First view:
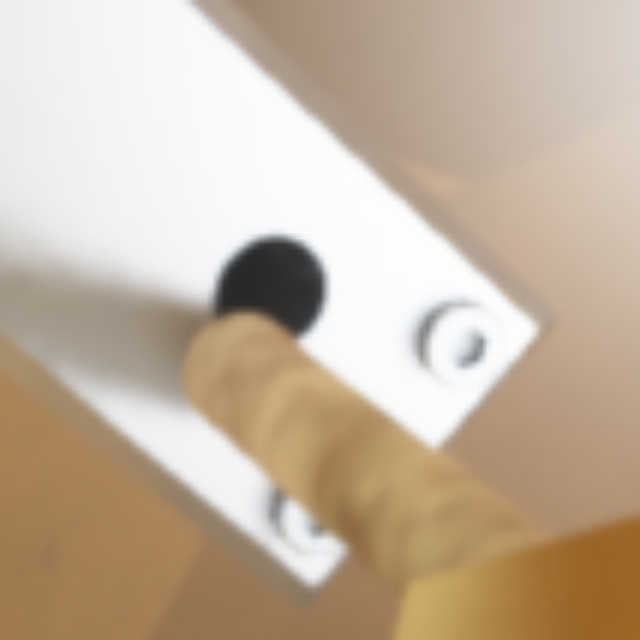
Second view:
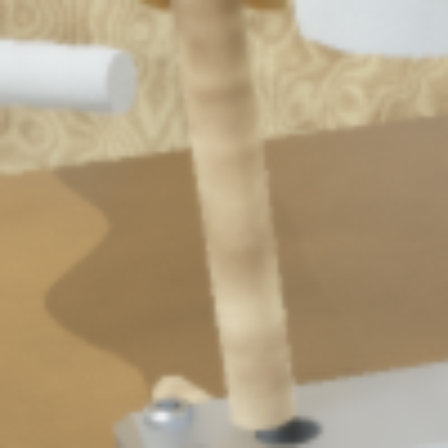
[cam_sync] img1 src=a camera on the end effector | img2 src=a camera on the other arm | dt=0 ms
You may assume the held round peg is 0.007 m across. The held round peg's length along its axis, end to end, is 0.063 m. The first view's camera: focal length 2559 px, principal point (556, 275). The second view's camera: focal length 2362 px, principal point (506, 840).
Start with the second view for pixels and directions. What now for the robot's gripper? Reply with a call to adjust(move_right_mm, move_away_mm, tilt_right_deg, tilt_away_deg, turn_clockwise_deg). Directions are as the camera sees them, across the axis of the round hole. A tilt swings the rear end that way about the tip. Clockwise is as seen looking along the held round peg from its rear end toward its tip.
adjust(2.3, -4.4, 1, 3, 0)
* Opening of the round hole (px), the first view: (272, 293)
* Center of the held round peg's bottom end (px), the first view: (239, 371)
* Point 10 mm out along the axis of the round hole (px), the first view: (328, 343)
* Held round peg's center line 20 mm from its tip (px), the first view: (372, 482)
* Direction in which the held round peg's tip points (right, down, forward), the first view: [-0.45, -0.25, 0.85]
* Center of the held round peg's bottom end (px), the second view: (264, 414)
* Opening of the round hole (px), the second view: (288, 431)
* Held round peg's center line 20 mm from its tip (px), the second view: (239, 238)
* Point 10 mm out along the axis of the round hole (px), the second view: (278, 343)
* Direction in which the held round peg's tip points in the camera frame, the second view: [0.06, 0.80, 0.60]
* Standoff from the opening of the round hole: 0.3 mm
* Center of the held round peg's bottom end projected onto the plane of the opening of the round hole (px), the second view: (264, 417)
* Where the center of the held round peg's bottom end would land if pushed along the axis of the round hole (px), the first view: (237, 370)
